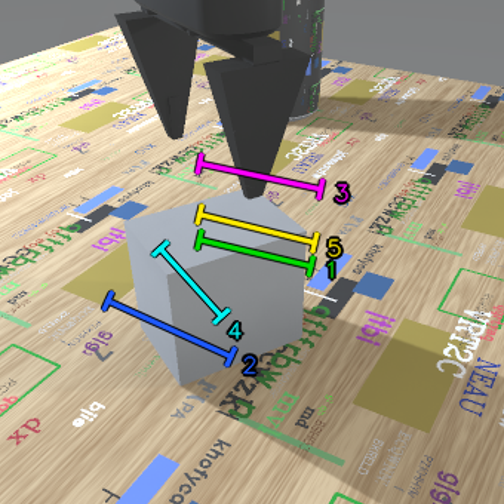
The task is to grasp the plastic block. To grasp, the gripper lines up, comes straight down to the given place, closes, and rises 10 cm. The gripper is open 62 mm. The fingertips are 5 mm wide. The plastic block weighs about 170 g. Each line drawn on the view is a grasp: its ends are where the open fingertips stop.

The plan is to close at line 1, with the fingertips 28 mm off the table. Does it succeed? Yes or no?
No
